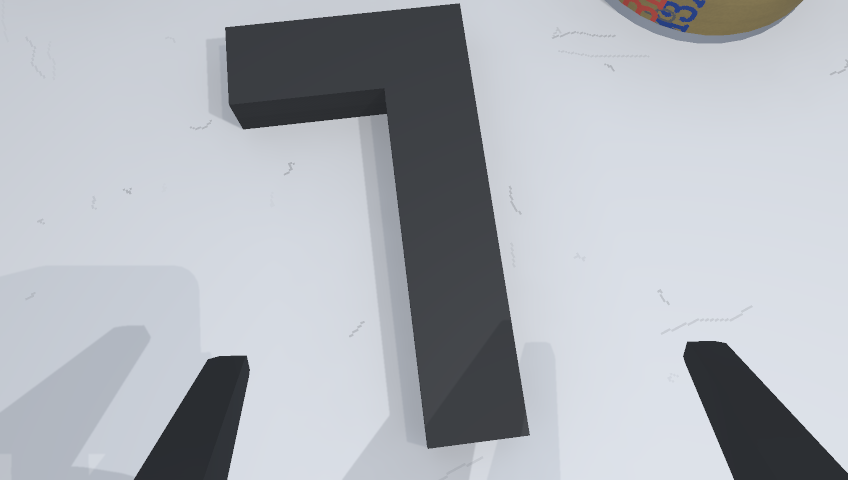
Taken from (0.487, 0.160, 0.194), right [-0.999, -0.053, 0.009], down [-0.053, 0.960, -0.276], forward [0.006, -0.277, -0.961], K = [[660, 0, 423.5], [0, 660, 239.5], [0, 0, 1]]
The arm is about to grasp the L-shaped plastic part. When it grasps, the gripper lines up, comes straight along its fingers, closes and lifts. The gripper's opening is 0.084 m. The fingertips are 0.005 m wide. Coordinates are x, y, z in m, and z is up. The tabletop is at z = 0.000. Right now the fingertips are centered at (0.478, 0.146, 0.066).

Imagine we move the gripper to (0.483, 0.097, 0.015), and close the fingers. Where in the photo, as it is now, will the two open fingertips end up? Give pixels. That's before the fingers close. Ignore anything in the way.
(296, 206) and (588, 198)

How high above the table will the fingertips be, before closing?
0.015 m

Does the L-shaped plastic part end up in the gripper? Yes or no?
Yes
